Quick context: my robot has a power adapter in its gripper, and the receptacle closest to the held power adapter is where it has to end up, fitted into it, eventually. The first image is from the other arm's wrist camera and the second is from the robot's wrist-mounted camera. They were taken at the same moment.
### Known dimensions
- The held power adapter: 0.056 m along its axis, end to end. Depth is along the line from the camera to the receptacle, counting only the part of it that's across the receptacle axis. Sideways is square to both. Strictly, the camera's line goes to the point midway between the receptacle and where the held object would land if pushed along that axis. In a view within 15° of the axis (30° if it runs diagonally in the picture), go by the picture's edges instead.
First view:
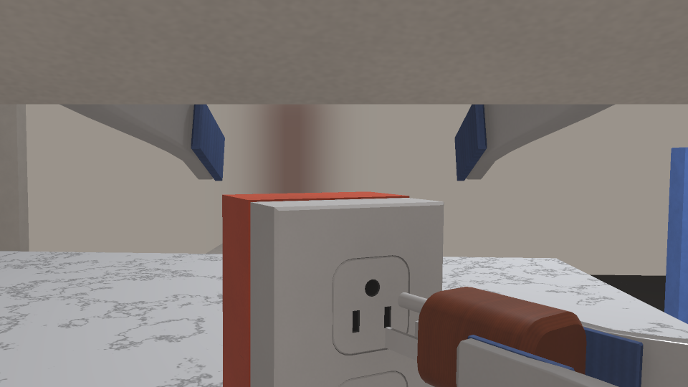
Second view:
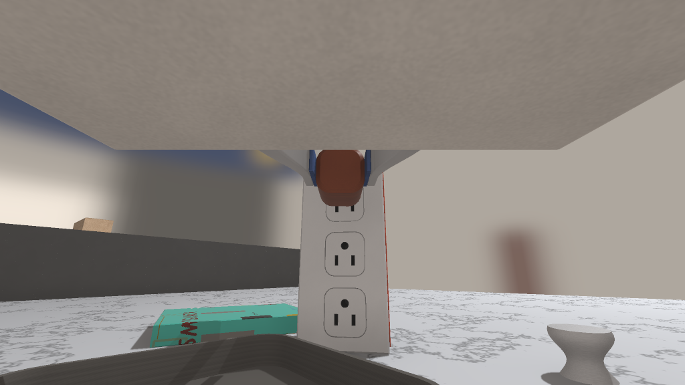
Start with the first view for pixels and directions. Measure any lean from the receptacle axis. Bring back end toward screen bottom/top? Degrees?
Toward screen bottom, 3.5°
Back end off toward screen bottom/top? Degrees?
Toward screen top, 3.5°
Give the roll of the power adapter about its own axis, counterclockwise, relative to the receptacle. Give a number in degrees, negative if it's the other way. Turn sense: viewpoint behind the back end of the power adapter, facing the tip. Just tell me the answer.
-0.3
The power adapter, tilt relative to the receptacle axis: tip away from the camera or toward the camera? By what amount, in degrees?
8.5 degrees toward
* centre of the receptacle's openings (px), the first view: (372, 304)
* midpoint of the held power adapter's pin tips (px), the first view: (401, 317)
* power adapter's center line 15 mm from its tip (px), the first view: (435, 329)
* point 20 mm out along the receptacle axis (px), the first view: (404, 319)
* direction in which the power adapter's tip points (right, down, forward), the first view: [-0.60, -0.06, 0.80]
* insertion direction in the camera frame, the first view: [-0.46, -0.06, 0.88]
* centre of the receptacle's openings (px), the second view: (344, 201)
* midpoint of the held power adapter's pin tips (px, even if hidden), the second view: (340, 194)
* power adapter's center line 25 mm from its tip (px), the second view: (340, 185)
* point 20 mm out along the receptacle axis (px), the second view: (340, 194)
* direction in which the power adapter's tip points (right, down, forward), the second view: [0.00, 0.27, 0.96]
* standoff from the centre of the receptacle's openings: 18 mm
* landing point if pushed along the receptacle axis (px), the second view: (344, 200)
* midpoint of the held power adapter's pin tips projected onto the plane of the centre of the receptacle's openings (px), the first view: (372, 304)
